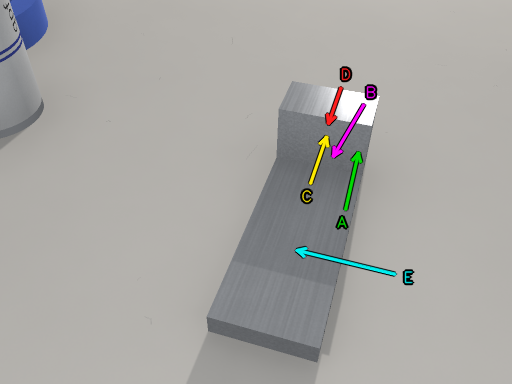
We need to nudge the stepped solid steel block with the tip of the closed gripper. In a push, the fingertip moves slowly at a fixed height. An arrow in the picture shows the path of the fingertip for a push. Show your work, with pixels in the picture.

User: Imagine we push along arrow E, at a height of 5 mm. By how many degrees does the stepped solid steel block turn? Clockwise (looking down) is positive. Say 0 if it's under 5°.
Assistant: Center of mass: (310, 185)
Path: (394, 274) to (297, 250)
Looking along the push, its line passes 34 mm left of the center of mass.
Pushing on the left turns it clockwise.
Answer: 28
